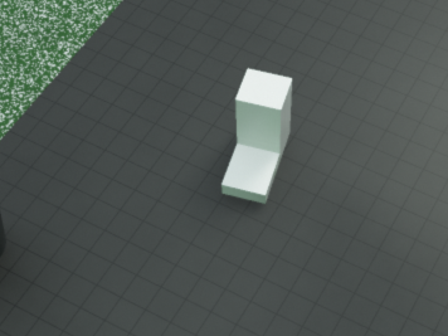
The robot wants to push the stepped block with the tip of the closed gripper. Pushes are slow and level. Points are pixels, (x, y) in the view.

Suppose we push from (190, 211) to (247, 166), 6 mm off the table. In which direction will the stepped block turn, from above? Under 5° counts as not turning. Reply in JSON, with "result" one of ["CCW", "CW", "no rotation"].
{"result": "CCW"}
